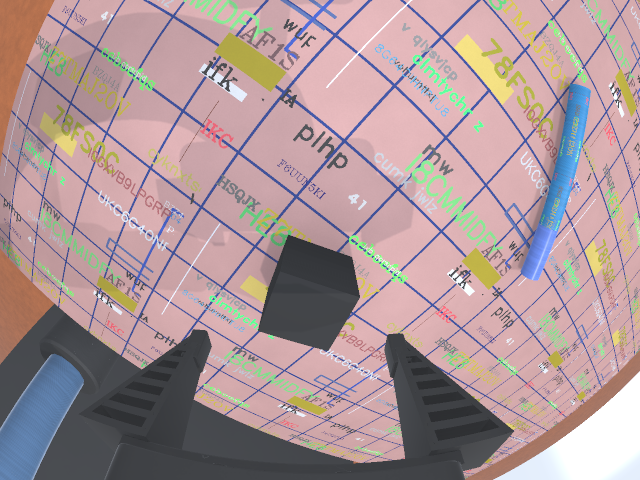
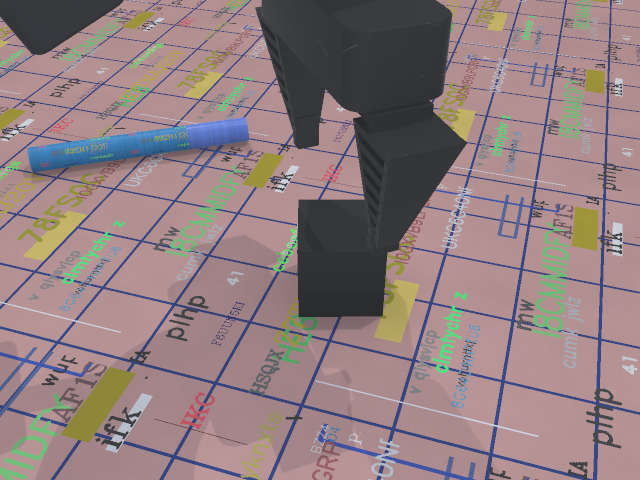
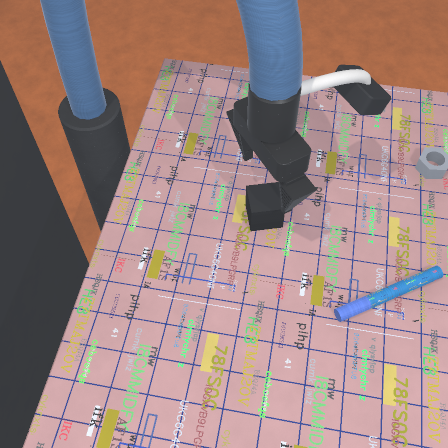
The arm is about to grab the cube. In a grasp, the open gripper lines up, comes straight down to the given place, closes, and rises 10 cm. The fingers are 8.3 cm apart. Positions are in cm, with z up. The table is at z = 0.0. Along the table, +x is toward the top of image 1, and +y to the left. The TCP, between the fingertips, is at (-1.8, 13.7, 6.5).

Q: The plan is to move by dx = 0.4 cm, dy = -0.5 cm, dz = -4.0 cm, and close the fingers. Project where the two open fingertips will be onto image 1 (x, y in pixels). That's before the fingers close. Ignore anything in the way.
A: (236, 285) and (382, 286)

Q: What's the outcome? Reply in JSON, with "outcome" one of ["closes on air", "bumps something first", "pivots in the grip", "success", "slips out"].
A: {"outcome": "success"}
